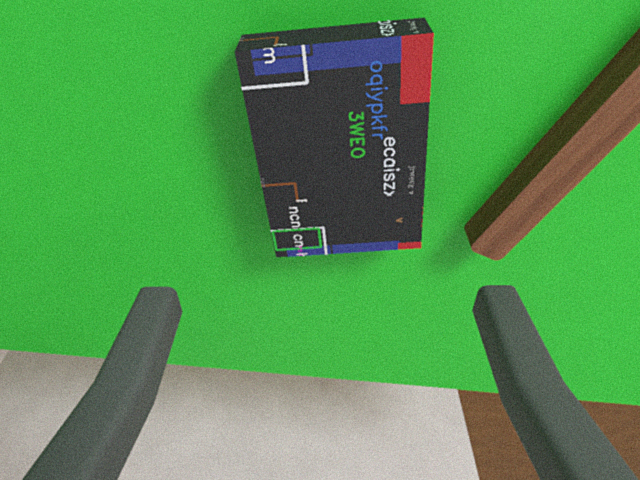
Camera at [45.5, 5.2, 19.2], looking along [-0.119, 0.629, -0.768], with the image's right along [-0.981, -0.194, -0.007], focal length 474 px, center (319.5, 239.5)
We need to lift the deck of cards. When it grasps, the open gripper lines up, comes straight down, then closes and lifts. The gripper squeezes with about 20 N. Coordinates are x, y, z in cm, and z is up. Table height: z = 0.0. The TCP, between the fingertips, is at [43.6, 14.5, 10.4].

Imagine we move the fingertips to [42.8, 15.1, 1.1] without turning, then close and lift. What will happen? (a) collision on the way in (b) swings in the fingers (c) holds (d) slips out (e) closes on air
c

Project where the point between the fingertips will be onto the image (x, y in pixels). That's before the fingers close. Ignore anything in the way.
[341, 153]

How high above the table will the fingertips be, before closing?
1.1 cm

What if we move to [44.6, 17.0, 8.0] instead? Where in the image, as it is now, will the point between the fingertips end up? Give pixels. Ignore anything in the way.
[282, 293]

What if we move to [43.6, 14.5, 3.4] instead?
[325, 166]
